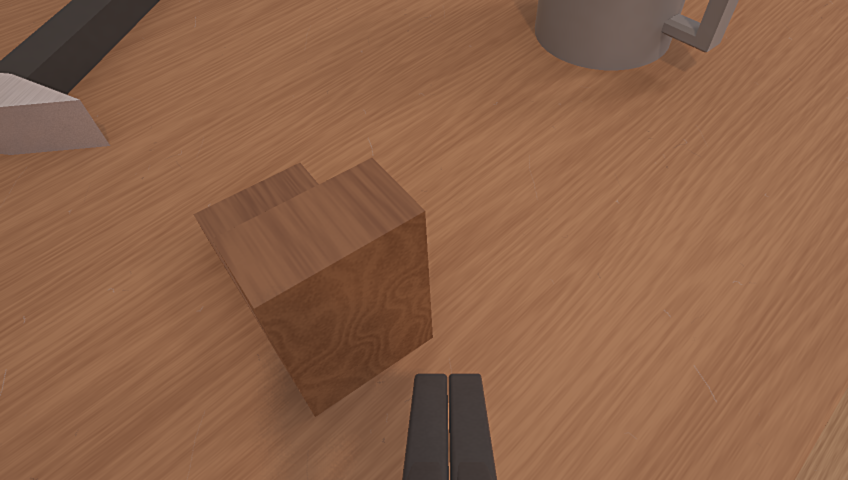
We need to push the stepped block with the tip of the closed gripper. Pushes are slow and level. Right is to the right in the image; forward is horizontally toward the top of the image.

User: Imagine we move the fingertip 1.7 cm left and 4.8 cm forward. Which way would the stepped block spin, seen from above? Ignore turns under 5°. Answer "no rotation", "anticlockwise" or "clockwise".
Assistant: anticlockwise

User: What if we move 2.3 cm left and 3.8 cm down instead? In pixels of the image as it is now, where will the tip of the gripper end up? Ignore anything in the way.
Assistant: (367, 445)

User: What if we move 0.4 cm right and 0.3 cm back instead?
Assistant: (464, 404)

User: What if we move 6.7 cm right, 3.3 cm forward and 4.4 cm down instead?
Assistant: (652, 346)

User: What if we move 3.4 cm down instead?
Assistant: (448, 440)

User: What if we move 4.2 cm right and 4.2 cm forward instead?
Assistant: (596, 242)
